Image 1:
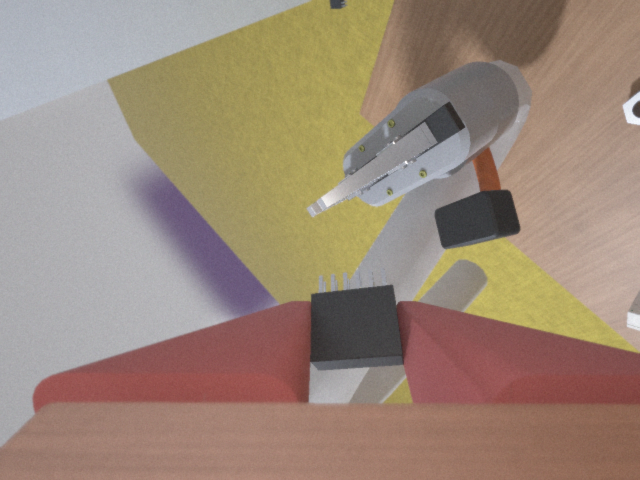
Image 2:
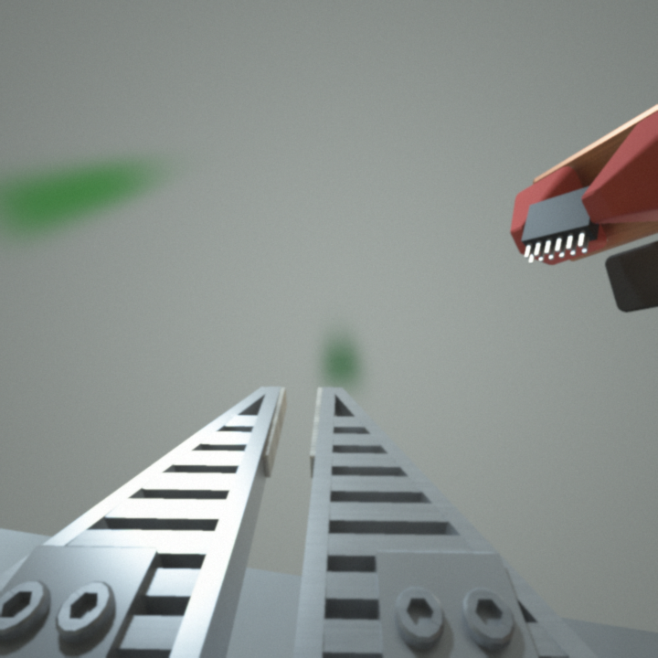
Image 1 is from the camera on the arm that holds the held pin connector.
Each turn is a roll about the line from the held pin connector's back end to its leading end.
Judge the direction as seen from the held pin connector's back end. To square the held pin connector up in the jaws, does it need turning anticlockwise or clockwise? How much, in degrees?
clockwise, 14°

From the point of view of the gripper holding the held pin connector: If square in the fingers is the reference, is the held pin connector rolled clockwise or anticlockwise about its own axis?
anticlockwise

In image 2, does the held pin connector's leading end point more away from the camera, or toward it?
toward
